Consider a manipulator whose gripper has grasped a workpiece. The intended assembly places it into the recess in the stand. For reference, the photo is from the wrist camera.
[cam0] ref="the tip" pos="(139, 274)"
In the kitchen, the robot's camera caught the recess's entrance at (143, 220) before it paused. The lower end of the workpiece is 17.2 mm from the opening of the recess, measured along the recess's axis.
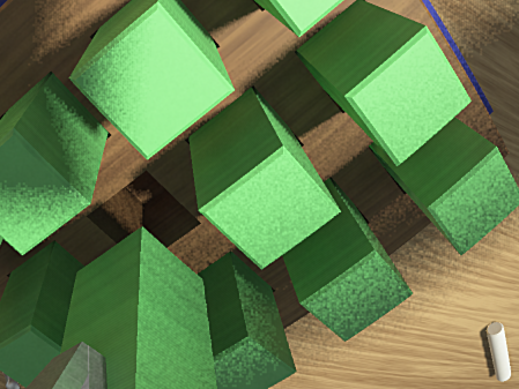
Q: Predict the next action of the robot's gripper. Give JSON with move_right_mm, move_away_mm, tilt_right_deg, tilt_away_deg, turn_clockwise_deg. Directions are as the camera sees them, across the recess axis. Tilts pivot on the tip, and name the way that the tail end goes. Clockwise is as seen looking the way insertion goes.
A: {"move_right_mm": 0.3, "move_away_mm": -0.3, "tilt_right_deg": 0, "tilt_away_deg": 0, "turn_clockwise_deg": 0}

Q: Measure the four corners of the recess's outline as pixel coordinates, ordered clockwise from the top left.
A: (86, 216), (146, 170), (201, 223), (141, 265)

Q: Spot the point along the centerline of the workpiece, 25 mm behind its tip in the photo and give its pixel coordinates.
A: (136, 386)

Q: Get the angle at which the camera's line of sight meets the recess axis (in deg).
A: 33°

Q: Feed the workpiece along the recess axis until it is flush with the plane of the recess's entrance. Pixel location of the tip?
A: (142, 221)
